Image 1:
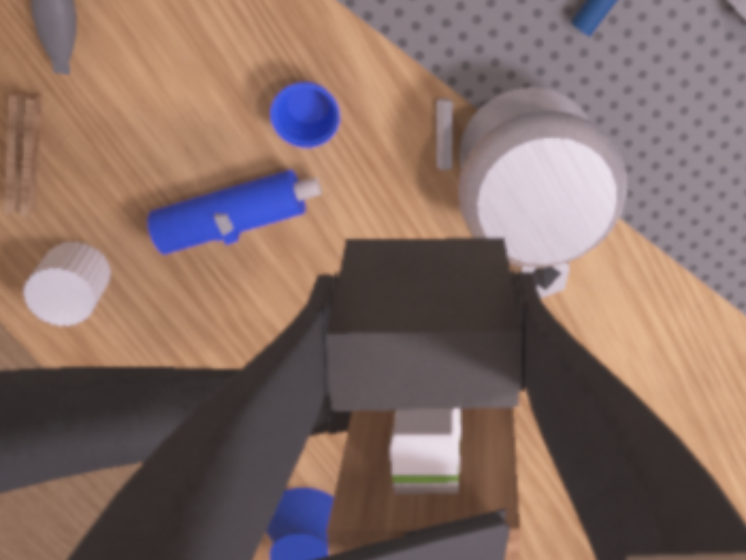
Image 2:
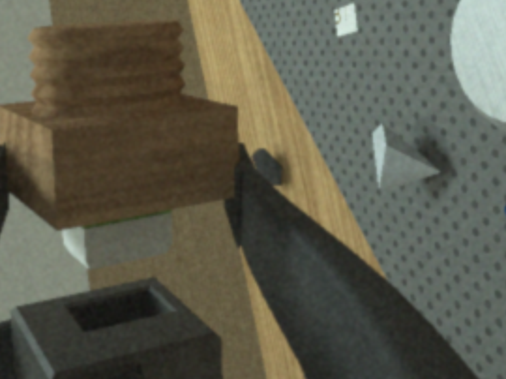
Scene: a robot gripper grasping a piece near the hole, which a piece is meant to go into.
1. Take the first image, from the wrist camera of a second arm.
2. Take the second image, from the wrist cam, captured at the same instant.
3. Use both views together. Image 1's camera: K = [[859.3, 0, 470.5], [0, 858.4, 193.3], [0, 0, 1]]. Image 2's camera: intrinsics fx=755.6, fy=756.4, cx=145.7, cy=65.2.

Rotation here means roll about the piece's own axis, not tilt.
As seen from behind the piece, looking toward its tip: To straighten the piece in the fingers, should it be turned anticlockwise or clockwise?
Clockwise

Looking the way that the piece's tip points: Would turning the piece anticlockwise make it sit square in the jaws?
No

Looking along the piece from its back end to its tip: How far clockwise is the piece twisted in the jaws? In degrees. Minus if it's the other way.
-24
